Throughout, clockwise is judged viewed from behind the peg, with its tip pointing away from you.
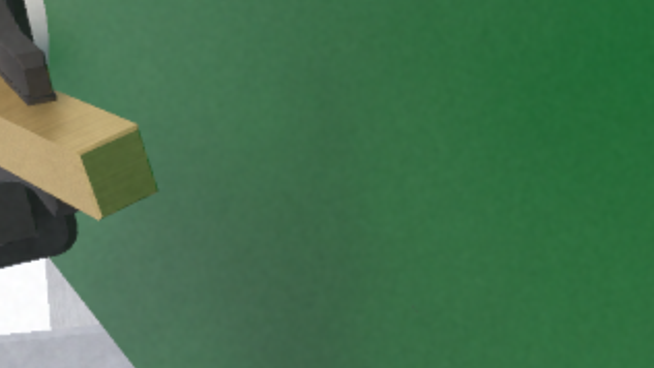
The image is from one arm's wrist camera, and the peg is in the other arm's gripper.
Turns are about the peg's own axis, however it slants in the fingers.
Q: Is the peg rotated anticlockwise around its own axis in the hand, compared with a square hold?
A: no
